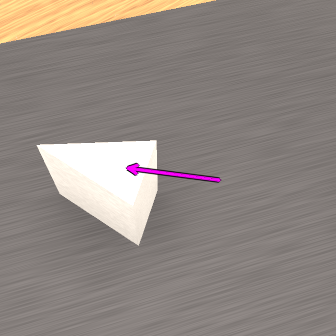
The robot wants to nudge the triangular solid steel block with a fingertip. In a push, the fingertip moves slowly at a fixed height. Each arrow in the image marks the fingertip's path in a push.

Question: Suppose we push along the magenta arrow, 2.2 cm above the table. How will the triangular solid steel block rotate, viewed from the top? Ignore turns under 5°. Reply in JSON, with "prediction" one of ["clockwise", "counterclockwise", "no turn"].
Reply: {"prediction": "counterclockwise"}
